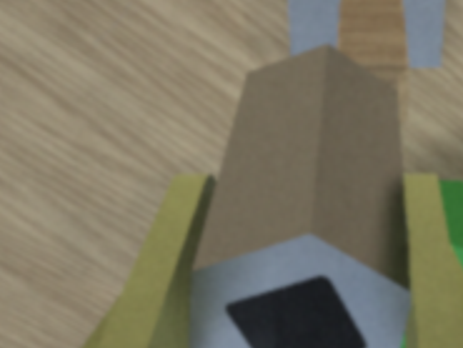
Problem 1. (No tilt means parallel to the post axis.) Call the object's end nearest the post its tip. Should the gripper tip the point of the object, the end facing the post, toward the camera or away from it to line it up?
Toward the camera
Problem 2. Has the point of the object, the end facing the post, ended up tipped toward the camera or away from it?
Away from it
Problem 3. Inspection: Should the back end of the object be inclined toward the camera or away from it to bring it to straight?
The back end should be inclined 2.1° away from the camera.
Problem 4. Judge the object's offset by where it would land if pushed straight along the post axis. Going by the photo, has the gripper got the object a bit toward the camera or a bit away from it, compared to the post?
A bit away from the camera, 1.5 mm.
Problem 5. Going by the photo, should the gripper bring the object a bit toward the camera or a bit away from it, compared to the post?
A bit toward the camera, 1.5 mm.
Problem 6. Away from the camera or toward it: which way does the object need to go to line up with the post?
toward
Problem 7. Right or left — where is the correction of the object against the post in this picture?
Right
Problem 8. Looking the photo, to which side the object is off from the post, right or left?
Left
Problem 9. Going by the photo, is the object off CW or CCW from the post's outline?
It's off 22.0° CCW.
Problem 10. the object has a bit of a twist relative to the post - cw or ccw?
ccw
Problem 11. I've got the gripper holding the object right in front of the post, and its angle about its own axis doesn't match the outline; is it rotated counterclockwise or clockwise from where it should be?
It's rotated 22.0° counterclockwise from where it should be.
